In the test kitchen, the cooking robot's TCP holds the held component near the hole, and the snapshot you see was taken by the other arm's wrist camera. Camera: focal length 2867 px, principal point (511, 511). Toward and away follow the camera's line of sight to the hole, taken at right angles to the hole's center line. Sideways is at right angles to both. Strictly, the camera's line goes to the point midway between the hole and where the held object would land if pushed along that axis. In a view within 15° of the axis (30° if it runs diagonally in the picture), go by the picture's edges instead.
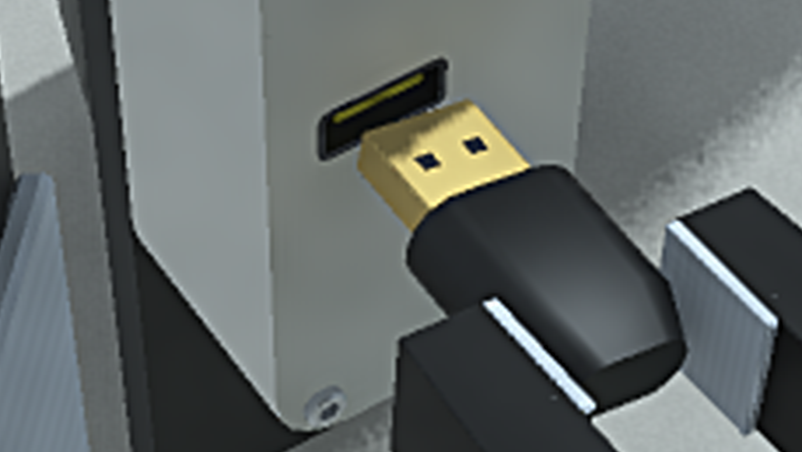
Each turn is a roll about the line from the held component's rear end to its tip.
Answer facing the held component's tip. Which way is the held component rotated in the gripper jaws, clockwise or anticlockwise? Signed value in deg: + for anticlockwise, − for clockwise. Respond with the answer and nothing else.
5

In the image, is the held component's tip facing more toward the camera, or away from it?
Away
